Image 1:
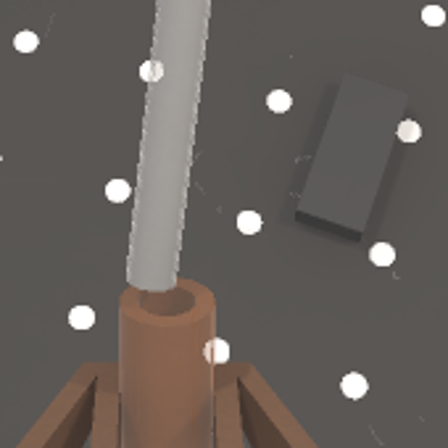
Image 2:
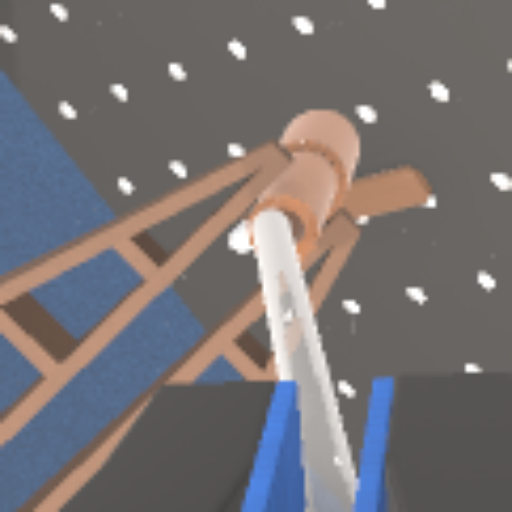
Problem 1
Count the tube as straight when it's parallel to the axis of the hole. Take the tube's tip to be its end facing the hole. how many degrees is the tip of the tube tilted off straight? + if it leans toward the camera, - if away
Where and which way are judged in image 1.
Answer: +7°
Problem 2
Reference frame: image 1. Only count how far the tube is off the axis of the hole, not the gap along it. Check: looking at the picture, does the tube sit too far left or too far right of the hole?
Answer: Too far left
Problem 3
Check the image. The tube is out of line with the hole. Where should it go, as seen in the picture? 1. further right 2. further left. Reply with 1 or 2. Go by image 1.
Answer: 1
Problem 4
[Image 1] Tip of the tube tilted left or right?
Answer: Left
